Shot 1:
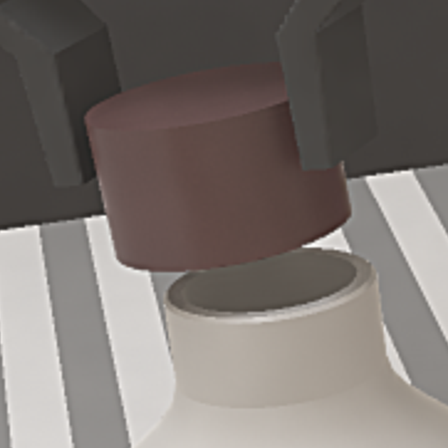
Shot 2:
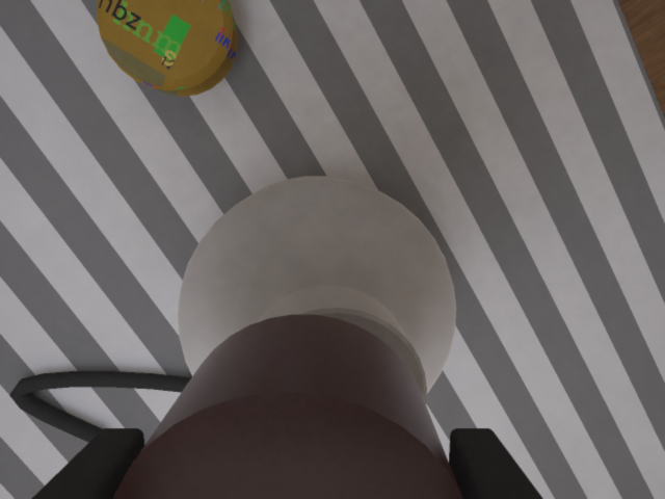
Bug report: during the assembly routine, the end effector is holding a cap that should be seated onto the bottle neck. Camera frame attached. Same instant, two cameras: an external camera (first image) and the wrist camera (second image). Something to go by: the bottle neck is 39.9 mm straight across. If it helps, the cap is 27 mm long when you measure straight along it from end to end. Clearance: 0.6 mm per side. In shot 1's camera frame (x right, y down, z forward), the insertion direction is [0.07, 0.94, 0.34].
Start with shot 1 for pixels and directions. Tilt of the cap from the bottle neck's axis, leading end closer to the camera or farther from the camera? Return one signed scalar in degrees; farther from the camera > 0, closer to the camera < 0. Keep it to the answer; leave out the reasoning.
-3
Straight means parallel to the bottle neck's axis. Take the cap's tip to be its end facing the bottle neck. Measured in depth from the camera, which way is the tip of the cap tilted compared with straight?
Toward the camera
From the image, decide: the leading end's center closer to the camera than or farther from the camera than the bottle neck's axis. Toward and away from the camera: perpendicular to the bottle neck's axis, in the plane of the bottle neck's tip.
Farther
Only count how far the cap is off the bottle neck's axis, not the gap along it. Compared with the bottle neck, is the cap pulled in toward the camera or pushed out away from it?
Pushed out
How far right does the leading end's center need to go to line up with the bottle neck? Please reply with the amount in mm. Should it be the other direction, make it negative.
+5.2
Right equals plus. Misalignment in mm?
-5.2 mm
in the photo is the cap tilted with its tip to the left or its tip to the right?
right
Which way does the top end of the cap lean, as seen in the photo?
Left
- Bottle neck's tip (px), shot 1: [269, 281]
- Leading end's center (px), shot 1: [234, 233]
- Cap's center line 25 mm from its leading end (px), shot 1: [207, 105]
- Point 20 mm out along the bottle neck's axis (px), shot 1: [256, 180]
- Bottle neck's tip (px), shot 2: [332, 402]
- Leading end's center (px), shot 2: [304, 430]
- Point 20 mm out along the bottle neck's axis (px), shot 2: [343, 469]
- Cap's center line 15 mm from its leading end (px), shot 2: [297, 490]
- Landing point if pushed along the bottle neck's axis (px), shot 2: [303, 402]
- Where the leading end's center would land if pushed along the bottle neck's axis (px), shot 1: [241, 280]
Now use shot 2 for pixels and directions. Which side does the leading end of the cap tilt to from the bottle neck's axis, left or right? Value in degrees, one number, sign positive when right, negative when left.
+5
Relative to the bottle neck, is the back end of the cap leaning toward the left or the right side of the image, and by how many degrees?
Toward the left side, 5 degrees
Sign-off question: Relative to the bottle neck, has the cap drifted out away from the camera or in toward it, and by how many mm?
In toward the camera, 0.6 mm
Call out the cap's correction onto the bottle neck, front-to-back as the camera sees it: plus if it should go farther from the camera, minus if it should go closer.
+0.6 mm
